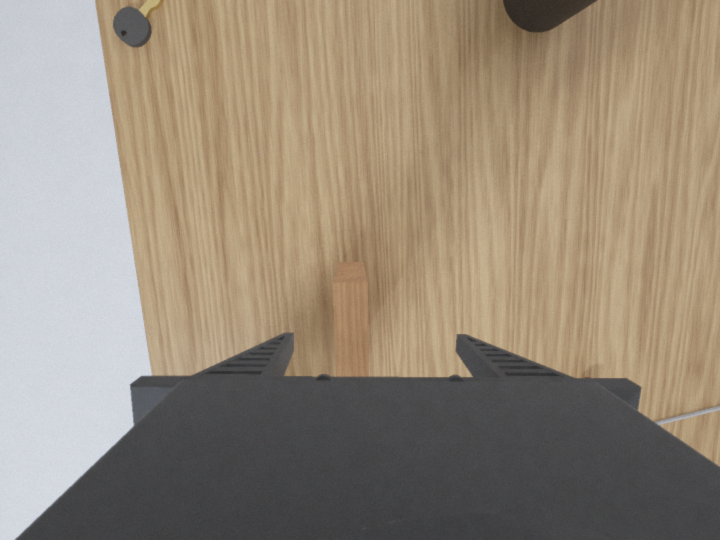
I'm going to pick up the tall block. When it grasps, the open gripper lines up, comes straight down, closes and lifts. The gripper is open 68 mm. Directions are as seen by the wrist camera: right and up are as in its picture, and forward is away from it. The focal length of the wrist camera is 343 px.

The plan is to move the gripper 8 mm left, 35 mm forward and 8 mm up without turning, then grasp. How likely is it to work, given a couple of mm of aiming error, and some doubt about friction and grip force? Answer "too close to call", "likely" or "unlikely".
too close to call

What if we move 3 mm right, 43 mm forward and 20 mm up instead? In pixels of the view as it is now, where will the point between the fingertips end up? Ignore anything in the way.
(378, 289)

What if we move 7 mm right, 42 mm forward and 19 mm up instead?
(384, 291)

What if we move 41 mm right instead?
(472, 342)

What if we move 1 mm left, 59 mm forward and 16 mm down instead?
(370, 348)

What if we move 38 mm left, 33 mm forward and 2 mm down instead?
(297, 333)

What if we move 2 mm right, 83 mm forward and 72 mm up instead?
(372, 206)

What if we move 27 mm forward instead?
(373, 330)
